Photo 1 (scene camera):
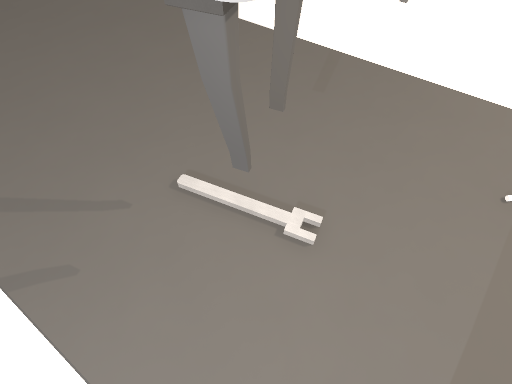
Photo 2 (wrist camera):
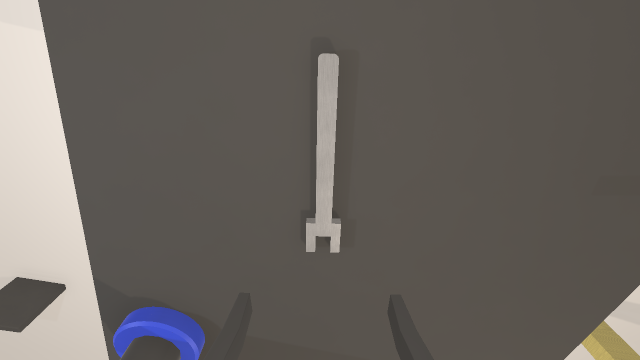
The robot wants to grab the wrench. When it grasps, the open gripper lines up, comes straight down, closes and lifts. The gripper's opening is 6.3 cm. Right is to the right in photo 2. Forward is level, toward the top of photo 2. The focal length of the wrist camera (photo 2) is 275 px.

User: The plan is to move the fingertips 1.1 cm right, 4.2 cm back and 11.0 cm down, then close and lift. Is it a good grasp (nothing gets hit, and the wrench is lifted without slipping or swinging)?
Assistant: Yes.

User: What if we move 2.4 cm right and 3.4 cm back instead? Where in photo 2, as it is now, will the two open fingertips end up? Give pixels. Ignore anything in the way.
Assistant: (305, 349) and (428, 350)

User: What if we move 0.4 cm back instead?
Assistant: (252, 307) and (387, 309)

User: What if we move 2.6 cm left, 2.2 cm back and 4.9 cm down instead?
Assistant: (232, 262) and (328, 263)

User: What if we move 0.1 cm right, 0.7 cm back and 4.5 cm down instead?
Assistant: (271, 248) and (373, 249)

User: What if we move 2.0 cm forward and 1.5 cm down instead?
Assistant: (254, 246) and (386, 248)
